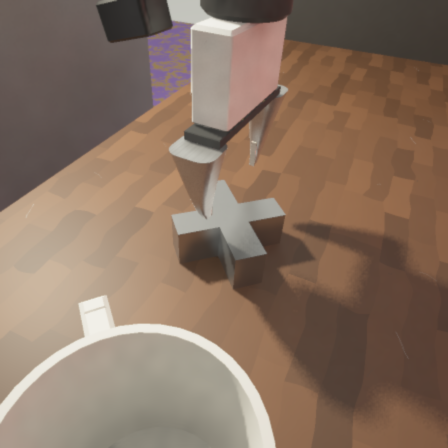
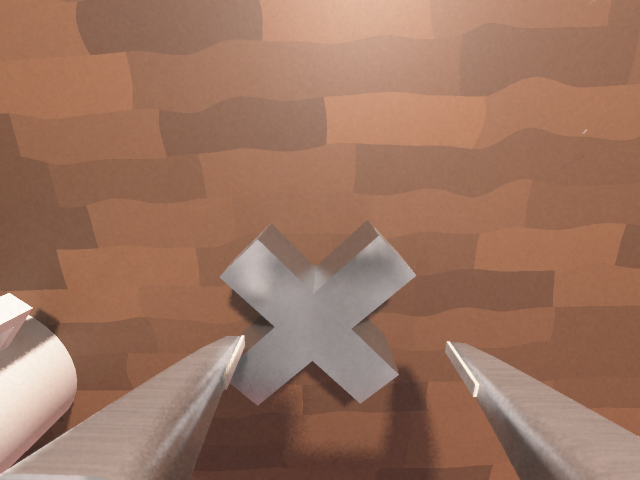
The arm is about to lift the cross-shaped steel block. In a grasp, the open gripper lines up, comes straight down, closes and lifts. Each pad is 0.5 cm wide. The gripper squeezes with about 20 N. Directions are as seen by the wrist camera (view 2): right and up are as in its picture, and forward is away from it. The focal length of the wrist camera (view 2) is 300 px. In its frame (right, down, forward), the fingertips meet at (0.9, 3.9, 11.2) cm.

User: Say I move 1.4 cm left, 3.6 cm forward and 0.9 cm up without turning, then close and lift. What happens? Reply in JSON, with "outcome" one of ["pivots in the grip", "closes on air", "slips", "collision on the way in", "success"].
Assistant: {"outcome": "success"}

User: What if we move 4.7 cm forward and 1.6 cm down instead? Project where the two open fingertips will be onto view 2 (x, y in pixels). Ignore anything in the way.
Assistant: (267, 341) and (408, 345)

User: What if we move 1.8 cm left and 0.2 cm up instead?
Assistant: (198, 335) and (398, 341)
